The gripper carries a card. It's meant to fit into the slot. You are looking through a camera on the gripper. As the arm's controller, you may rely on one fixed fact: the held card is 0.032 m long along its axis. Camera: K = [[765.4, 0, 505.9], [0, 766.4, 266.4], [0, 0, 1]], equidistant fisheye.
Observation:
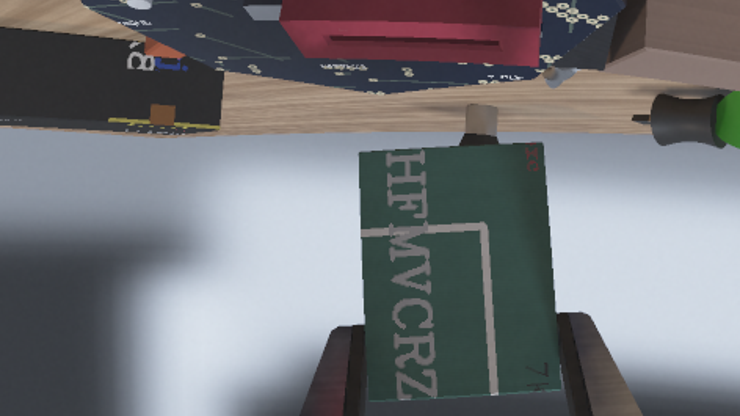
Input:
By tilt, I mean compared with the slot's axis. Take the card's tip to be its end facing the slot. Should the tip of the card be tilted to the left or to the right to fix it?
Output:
The tip should be tilted to the right.

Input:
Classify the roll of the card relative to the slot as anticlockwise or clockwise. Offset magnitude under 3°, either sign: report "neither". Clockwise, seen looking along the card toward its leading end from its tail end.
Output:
clockwise

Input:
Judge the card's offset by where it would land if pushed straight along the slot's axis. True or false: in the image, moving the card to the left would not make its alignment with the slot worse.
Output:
True

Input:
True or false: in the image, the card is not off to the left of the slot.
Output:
True

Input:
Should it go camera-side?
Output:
No.

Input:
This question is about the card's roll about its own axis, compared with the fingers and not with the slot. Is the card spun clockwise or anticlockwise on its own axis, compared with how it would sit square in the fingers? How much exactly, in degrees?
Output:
0°

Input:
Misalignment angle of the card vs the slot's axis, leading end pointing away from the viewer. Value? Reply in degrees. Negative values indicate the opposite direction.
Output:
1

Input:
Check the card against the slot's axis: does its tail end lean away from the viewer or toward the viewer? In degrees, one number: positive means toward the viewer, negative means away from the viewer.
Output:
1
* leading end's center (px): (451, 148)
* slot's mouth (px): (412, 42)
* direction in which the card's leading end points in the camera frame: [-0.07, -0.99, 0.13]
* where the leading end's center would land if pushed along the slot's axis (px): (462, 36)
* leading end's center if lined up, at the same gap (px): (399, 151)
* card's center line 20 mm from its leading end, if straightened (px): (437, 301)
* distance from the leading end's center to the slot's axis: 8 mm
